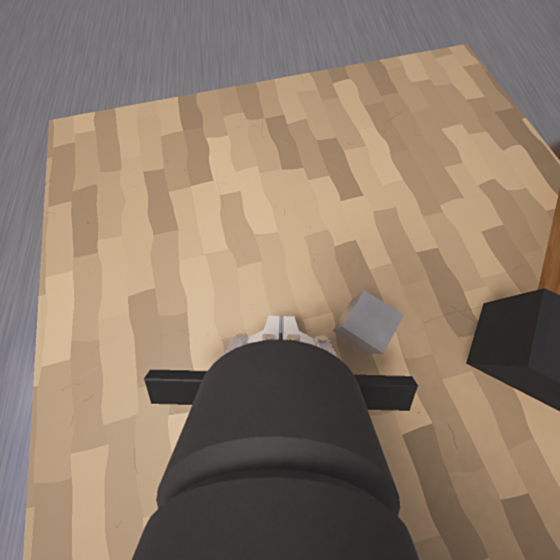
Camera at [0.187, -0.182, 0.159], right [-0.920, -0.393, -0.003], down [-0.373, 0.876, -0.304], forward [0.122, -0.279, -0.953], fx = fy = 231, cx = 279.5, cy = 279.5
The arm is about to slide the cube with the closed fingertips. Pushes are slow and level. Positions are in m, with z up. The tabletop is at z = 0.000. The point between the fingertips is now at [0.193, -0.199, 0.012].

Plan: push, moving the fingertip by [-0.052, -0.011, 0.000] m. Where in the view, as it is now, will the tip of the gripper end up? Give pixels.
[365, 340]

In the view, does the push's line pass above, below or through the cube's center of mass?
Below it

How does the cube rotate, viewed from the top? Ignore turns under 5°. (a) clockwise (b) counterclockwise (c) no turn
b

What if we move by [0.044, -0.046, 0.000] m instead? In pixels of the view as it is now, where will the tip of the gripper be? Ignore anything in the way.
[249, 239]

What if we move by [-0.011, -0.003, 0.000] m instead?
[299, 325]

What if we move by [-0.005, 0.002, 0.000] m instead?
[287, 330]

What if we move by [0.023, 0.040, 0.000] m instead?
[219, 370]
